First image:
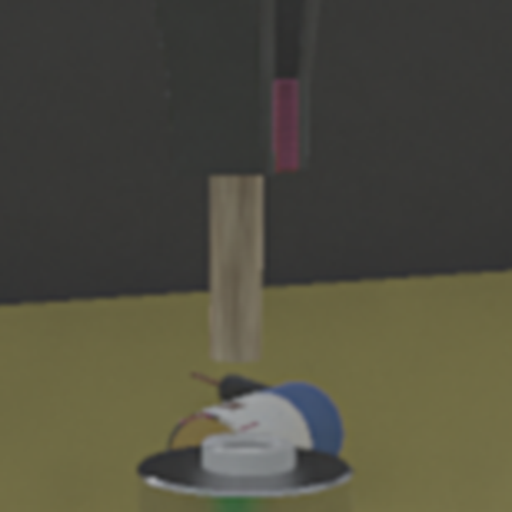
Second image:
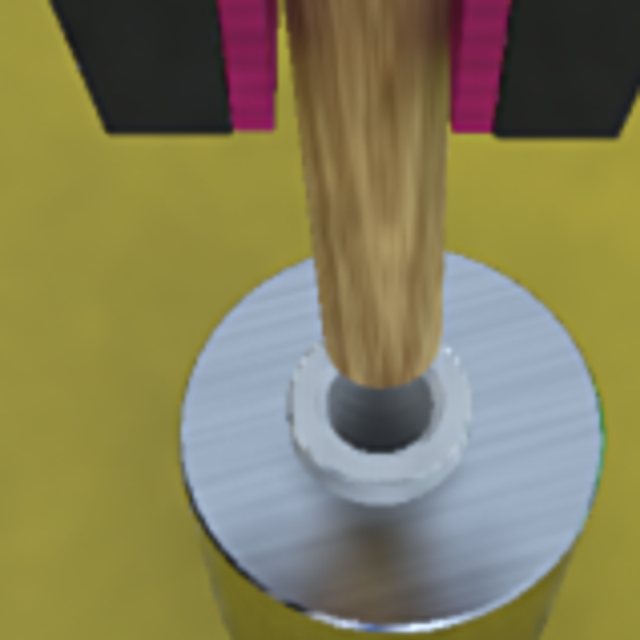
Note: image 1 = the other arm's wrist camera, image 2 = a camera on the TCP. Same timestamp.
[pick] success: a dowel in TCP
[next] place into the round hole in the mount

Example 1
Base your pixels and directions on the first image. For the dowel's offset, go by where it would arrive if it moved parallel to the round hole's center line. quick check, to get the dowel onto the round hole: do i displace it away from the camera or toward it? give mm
toward the camera, 0.7 mm
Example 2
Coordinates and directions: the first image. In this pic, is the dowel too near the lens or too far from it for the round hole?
Too far
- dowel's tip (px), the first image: (235, 358)
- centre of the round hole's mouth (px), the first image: (247, 441)
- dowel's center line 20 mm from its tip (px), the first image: (236, 255)
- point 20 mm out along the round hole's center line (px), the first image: (246, 339)
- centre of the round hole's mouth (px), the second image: (379, 400)
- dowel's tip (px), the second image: (382, 334)
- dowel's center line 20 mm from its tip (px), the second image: (376, 191)
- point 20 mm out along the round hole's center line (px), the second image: (383, 286)
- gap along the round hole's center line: 16.2 mm
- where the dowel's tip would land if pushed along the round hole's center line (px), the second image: (379, 422)
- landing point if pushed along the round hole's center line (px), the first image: (236, 441)
